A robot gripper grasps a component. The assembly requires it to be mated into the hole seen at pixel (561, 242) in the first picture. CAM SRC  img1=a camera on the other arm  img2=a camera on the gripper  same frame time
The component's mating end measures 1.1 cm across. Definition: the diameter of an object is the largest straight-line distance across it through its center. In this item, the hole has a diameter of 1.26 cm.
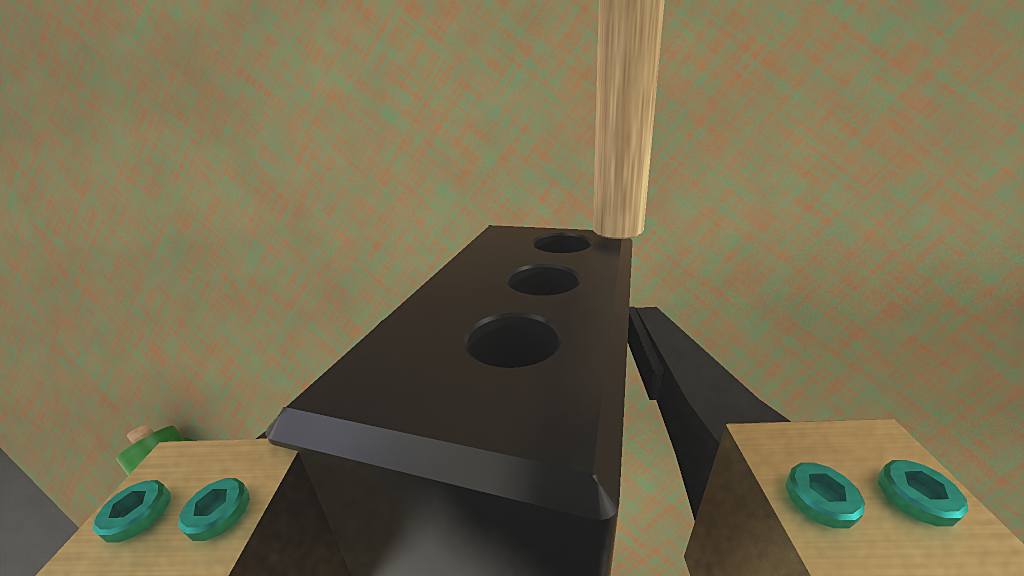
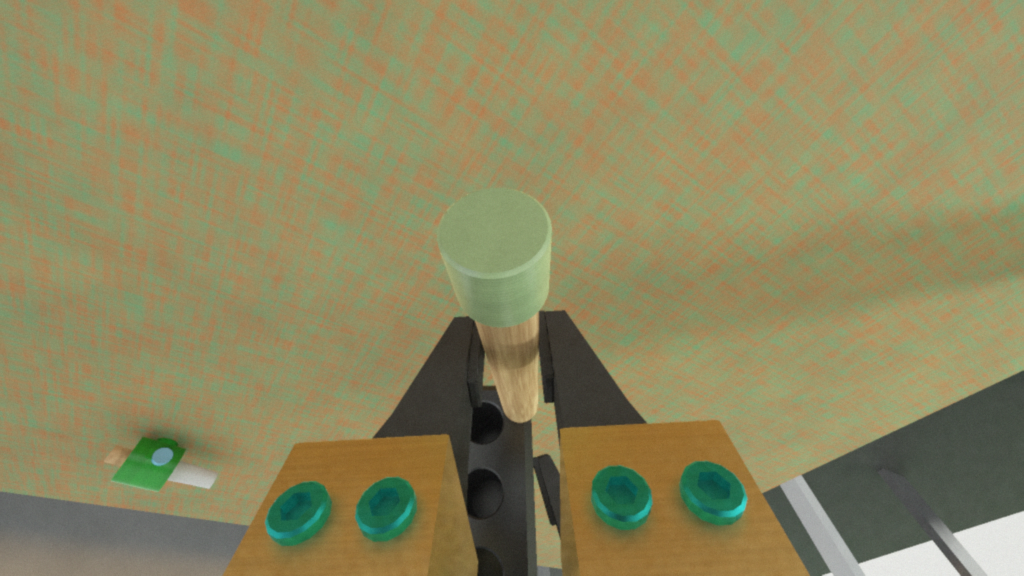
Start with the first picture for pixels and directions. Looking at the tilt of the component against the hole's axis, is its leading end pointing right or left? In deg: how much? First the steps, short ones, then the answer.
Leading end at (617, 231)
30 mm back along its center line: (626, 79)
If it were straight, that would be at (630, 79)
The difference has a component of 3.9 px left
At about 5.49 px/mm, that's 3.9 / 5.49 = 0.7 mm
Its back end leans asin(0.7 / 30) = 1° that way, so its leading end points right
Final answer: 1° right

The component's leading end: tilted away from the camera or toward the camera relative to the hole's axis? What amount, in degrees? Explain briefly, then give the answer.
If it were straight, the component would be seen about 72° from end-on
It's seen about 70° from end-on
Its back end leans 72 - 70 = 2° toward the camera, so its leading end points away from the camera
Final answer: 2° away

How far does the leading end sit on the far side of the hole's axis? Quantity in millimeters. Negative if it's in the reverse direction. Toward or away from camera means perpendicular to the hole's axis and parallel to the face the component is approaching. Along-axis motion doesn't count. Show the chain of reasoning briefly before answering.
The first picture: leading end at (617, 231), hole at (561, 242)
The second picture: leading end at (520, 404), hole at (482, 421)
Let g be the gap along the axis, d the offset away from the first picture's camera, and s the offset to the right in the first picture
s ≈ 12.2 mm
In the first picture it looks 2.5 mm out along the axis: 0.94 g + 0.34 d - 0.02 s = 2.5
In the second picture it looks -0.2 mm out along the axis: 0.25 g + 0.92 d - 0.31 s = -0.2
Solving: g = 1.7 mm, d = 3.4 mm
Final answer: 3.4
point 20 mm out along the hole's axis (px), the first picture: (563, 148)
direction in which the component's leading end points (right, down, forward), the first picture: [0.07, 0.88, 0.47]
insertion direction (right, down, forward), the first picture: [0.04, 0.90, 0.44]
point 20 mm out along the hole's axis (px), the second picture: (475, 403)
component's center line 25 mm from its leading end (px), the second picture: (516, 381)
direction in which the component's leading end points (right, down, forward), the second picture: [0.05, 0.50, 0.86]
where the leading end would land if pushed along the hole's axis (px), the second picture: (520, 406)
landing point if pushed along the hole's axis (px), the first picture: (617, 238)
